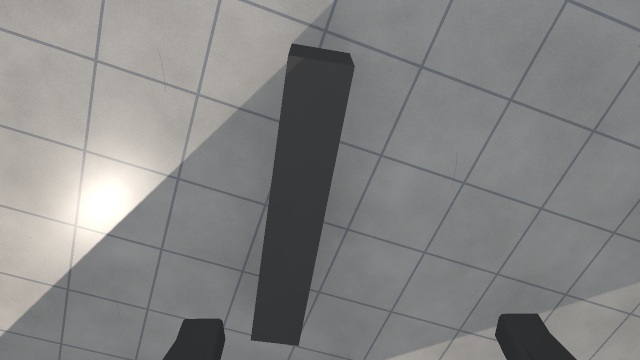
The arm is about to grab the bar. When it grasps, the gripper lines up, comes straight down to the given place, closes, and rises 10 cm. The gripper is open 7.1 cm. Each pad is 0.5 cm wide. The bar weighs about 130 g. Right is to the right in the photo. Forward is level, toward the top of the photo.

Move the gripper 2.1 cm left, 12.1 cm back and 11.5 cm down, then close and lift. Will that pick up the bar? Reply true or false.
false

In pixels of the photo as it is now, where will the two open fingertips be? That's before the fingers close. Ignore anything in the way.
(245, 333) and (359, 331)

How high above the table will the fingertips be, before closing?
1.7 cm
